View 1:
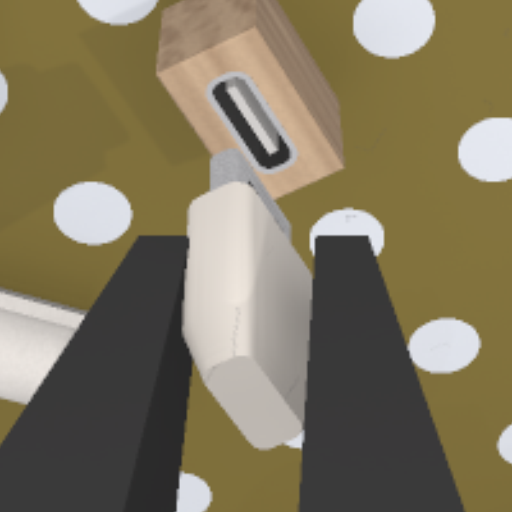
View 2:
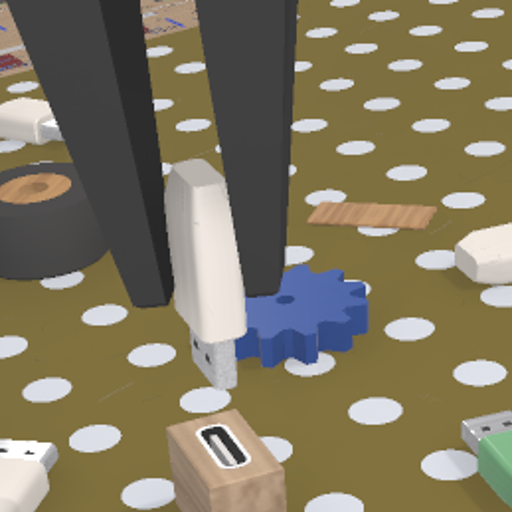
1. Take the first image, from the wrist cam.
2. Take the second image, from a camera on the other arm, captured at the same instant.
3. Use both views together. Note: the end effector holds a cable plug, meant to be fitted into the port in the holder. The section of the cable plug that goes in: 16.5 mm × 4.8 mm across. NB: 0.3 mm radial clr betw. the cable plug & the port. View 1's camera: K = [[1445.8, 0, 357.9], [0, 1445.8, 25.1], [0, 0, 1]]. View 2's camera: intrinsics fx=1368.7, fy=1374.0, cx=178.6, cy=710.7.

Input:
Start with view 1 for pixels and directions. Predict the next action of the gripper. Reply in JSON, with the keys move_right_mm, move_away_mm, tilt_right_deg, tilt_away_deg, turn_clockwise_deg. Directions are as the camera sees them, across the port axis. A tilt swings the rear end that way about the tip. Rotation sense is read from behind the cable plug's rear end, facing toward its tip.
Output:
{"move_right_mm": 0.2, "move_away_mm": -0.2, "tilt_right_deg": -1, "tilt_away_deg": 0, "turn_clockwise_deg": 0}
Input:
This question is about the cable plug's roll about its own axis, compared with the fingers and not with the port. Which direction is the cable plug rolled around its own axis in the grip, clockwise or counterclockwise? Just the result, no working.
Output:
counterclockwise
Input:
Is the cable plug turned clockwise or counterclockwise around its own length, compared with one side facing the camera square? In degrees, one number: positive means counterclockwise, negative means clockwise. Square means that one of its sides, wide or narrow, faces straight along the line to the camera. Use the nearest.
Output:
28
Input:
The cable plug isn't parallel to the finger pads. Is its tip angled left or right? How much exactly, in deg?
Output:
4° left
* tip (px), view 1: x=250, y=193
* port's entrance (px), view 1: x=252, y=123
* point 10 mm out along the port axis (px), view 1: x=252, y=162
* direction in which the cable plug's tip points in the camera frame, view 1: [-0.07, -0.49, 0.87]
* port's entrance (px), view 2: x=223, y=446
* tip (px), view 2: x=214, y=372
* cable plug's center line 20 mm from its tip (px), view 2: x=206, y=278
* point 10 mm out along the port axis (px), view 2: x=219, y=403
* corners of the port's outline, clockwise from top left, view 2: x=198, y=431, x=221, y=425, x=249, y=461, x=225, y=468
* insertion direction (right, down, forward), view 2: [0.10, 0.75, 0.65]
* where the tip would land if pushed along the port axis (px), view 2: x=222, y=446
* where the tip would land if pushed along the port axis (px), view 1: x=250, y=124
